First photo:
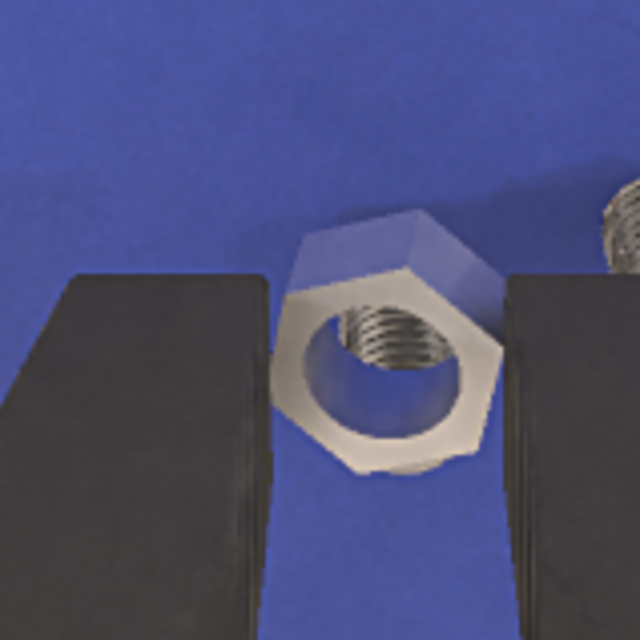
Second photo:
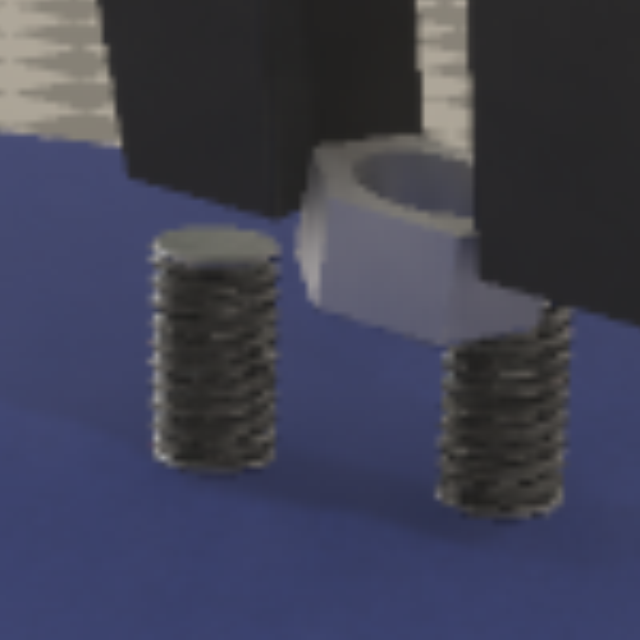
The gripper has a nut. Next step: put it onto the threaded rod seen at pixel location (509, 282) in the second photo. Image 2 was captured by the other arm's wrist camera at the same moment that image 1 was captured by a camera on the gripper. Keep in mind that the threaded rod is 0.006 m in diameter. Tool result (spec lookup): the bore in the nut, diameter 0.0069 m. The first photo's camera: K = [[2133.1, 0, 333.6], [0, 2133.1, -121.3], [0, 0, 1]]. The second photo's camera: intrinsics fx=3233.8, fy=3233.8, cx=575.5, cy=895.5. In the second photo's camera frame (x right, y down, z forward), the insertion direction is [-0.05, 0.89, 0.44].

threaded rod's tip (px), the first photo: (406, 427)
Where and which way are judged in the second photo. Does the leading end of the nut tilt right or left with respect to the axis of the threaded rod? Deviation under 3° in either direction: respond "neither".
left
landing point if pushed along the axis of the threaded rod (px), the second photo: (414, 318)
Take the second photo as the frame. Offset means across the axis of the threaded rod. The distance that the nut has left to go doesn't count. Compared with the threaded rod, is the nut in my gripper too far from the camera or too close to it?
It's too close to the camera.
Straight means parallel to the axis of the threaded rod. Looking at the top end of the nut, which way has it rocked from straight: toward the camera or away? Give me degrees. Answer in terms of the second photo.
Toward the camera, 6°
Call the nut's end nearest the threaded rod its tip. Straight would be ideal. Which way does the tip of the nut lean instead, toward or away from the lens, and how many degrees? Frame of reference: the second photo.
Away from the lens, 6°
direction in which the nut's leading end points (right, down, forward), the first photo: [0.16, -0.38, 0.91]
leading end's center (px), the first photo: (397, 307)
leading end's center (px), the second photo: (415, 296)
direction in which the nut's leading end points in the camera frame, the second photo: [-0.18, 0.83, 0.53]
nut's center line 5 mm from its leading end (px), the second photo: (433, 185)
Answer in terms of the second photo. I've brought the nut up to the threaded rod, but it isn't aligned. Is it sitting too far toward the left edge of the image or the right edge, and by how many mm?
The left edge, 4.1 mm
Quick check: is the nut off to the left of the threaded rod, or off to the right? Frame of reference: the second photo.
It's off to the left.
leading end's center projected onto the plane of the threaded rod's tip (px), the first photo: (396, 294)
